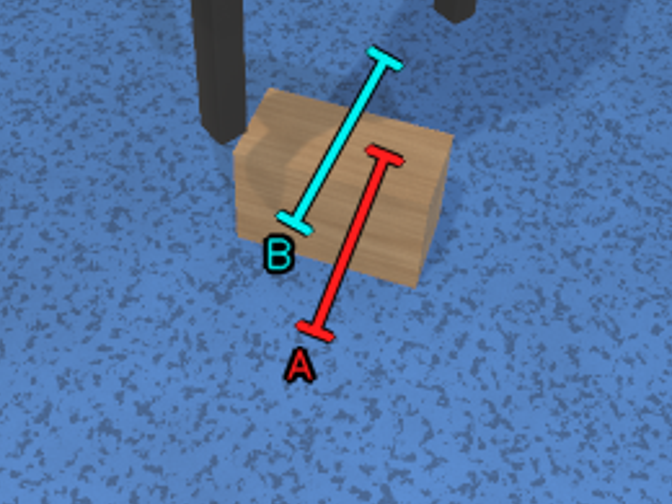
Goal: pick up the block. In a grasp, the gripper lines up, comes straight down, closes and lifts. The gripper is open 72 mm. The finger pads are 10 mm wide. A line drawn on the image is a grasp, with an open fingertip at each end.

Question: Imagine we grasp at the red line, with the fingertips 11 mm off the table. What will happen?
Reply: It's held firmly, and lifts cleanly.
